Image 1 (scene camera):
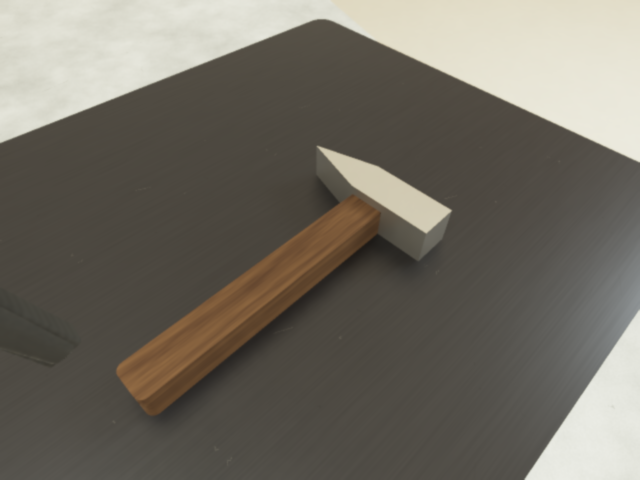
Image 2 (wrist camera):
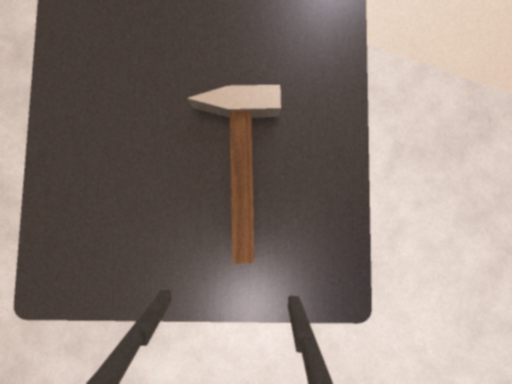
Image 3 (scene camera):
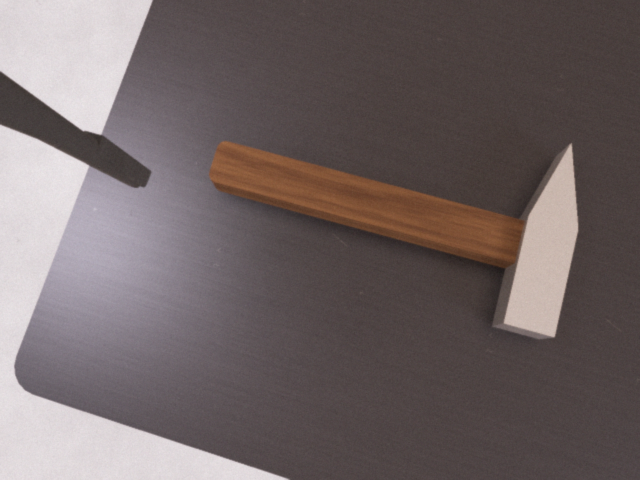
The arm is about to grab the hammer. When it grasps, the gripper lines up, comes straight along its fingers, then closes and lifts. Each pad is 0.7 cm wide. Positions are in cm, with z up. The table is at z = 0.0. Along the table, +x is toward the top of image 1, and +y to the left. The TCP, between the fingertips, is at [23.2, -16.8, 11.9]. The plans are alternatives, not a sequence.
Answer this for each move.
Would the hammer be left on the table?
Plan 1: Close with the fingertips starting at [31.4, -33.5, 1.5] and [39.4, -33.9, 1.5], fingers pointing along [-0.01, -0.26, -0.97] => Yes
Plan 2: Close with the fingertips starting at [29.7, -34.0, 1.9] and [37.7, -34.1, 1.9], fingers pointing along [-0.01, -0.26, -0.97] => Yes
